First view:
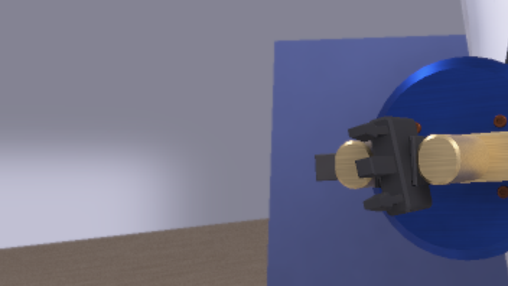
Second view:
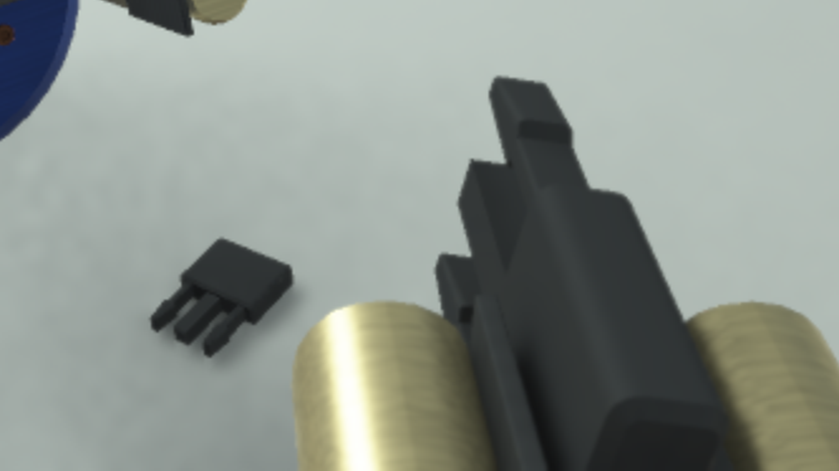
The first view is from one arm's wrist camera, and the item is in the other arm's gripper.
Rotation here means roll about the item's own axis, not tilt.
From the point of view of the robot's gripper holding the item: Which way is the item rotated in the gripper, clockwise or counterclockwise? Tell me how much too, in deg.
9.6° clockwise
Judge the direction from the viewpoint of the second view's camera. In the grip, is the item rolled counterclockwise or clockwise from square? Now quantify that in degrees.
9.6° clockwise
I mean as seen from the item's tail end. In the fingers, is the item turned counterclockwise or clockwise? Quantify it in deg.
9.6° clockwise
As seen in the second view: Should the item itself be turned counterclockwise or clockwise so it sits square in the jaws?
Counterclockwise
